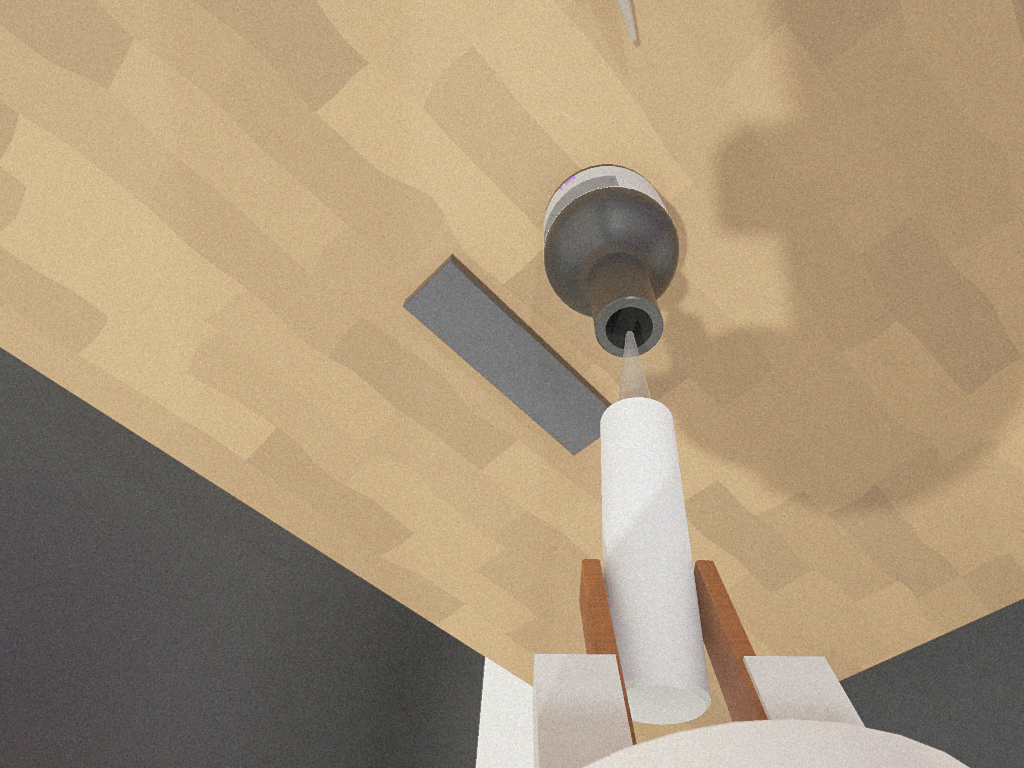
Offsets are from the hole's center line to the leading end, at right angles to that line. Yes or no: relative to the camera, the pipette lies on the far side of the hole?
Yes
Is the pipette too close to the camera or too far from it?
Too far
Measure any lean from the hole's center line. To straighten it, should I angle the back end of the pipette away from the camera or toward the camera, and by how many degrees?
Toward the camera, 9 degrees
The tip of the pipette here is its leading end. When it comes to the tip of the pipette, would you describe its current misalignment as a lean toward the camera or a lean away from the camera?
Toward
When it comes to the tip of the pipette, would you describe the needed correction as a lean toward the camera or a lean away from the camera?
Away
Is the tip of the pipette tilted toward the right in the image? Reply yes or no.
yes
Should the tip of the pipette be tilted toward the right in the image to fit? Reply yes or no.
no
